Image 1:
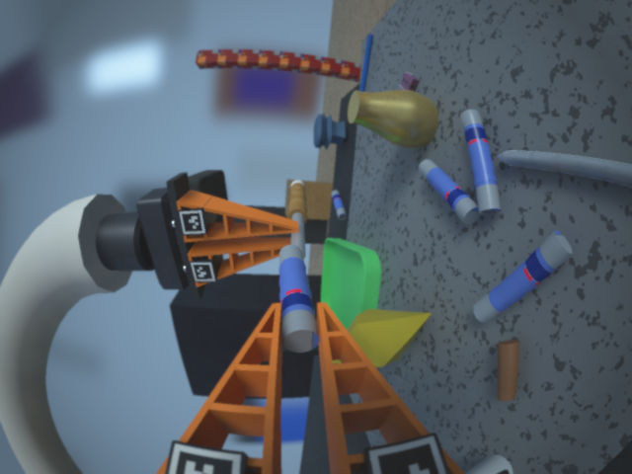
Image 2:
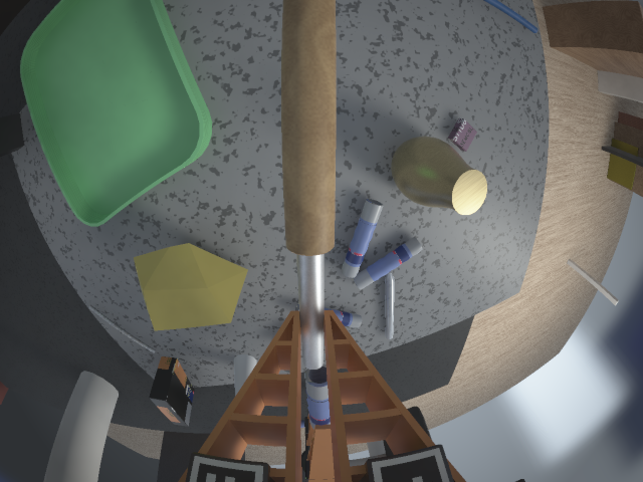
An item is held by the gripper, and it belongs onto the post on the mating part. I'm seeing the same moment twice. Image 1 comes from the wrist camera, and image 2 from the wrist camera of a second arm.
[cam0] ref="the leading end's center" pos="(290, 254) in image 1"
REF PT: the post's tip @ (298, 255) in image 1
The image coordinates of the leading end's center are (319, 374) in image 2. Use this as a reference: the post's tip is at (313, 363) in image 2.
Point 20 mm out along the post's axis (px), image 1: (298, 275)
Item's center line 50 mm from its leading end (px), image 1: (298, 316)
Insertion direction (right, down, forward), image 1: [-0.07, -0.45, 0.89]
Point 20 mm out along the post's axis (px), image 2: (314, 387)
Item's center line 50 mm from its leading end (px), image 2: (320, 415)
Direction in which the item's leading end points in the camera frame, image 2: [-0.01, -0.89, -0.46]
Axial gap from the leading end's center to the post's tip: 3.6 mm
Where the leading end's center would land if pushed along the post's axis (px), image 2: (319, 369)
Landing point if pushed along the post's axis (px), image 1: (291, 251)

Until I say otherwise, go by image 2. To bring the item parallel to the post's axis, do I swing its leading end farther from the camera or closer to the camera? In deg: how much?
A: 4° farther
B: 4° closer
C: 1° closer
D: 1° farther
A

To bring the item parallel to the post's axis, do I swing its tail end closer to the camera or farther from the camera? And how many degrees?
Closer, 4°

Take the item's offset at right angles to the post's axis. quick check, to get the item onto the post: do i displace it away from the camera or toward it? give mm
away from the camera, 4.0 mm

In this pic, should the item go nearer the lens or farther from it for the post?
Farther

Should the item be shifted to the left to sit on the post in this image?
Yes

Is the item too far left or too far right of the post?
right

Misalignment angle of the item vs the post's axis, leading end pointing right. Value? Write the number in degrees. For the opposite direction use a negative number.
-1

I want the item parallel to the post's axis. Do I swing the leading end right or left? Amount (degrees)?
Right, 1°
